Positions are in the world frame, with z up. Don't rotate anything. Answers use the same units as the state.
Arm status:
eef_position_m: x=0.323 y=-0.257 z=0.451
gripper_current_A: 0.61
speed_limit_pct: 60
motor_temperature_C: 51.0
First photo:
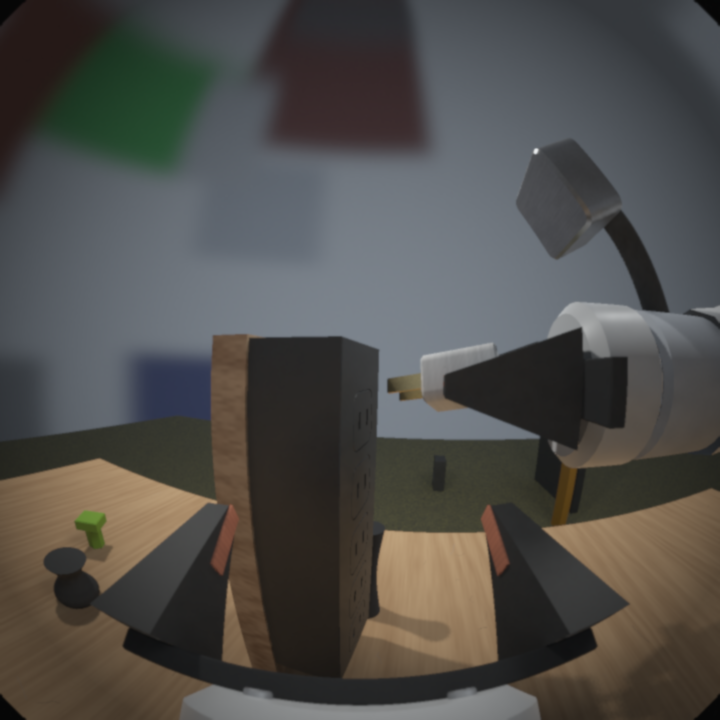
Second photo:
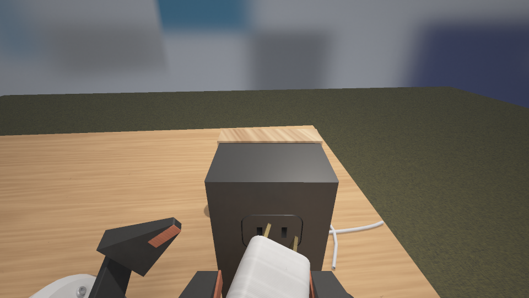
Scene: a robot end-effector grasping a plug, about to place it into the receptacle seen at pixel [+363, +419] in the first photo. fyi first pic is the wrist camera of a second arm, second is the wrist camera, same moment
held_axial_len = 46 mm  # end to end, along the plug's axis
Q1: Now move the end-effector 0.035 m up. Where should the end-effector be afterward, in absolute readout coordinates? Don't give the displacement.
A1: x=0.323 y=-0.257 z=0.486
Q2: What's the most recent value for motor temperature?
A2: 51.0 C
